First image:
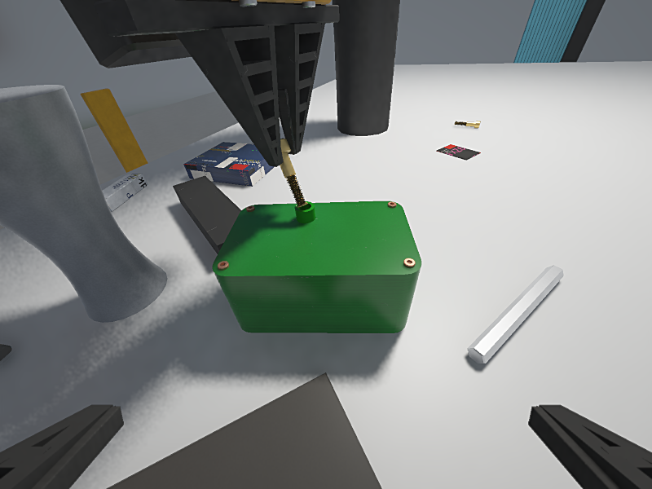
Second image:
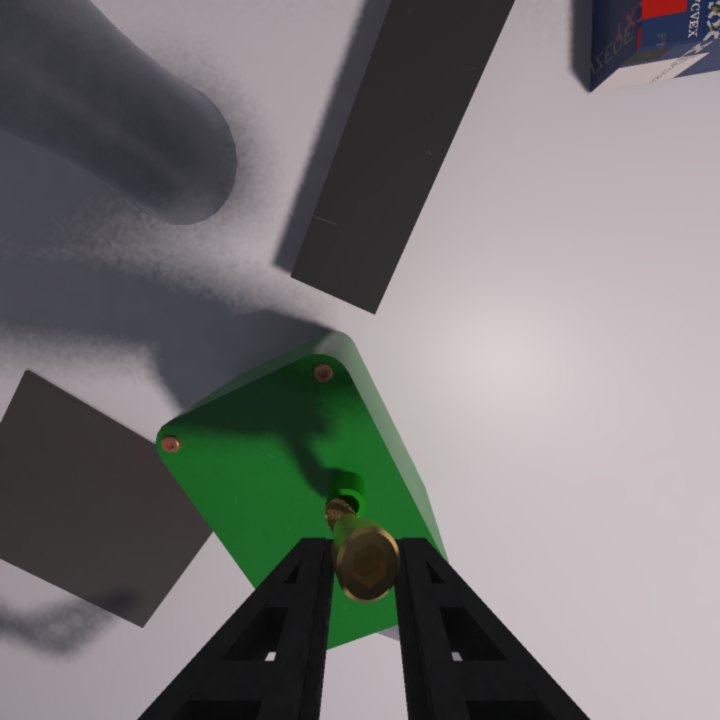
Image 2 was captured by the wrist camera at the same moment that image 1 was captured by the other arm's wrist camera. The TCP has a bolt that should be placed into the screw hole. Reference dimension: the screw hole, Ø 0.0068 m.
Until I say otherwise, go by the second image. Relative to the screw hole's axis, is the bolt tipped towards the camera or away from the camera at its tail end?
towards
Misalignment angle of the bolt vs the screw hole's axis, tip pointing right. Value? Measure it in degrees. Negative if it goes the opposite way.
-10
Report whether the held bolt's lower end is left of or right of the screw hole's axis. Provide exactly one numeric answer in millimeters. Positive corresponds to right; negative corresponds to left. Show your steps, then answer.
Tip at (336, 511), screw hole at (345, 506)
Gap along the axis ≈ 1.6 mm
Pushed straight in, it lands at (337, 506)
Its miss has a component of 8.0 px left
Scale that way ≈ 4.04 px/mm
Offset = 8.0 / 4.04 = 2.0 mm
So: -2.0
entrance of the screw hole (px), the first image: (304, 206)
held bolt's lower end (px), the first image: (302, 205)
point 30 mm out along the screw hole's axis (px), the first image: (296, 146)
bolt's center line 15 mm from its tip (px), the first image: (290, 176)
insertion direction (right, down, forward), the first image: [0.06, 0.76, 0.65]
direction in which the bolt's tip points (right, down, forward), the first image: [0.36, 0.91, 0.21]
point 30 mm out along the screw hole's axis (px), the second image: (332, 657)
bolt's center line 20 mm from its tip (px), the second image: (353, 538)
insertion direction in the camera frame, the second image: [0.00, -0.23, 0.97]
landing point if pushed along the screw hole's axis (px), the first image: (302, 208)
